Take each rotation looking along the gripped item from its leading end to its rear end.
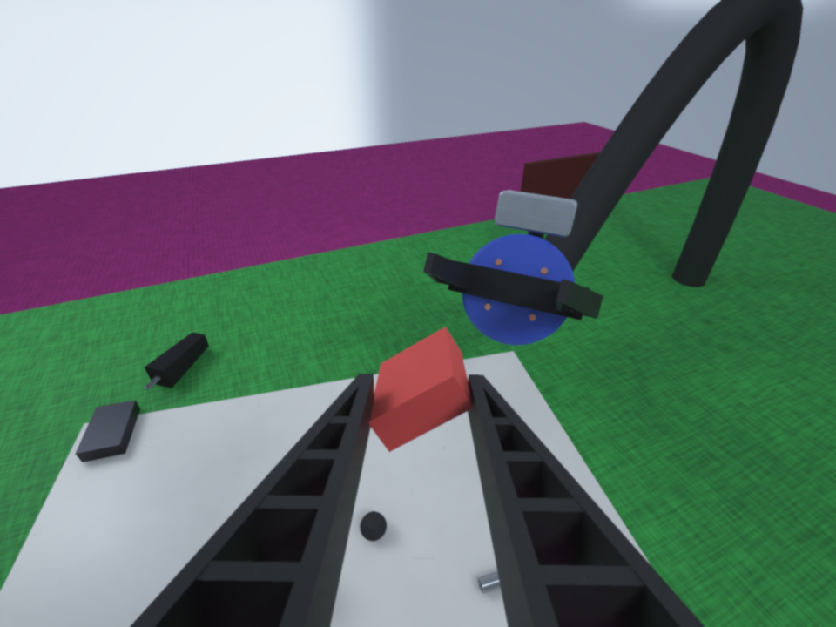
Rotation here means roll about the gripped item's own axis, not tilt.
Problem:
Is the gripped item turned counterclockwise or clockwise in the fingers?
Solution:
Clockwise
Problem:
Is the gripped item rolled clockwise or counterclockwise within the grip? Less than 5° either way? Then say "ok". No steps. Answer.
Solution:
Clockwise
